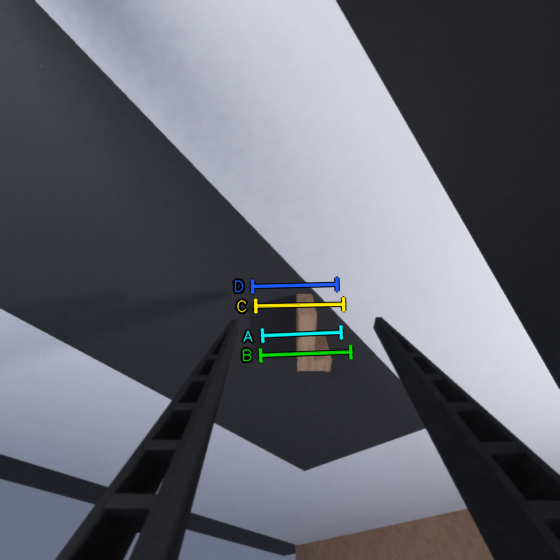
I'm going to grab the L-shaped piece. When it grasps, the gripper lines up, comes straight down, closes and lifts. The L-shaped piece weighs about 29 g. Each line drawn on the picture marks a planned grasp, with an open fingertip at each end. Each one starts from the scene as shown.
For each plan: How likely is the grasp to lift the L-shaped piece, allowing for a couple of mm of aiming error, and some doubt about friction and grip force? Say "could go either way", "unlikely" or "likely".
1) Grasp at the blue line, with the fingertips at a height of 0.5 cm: unlikely
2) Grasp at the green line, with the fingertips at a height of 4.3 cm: unlikely
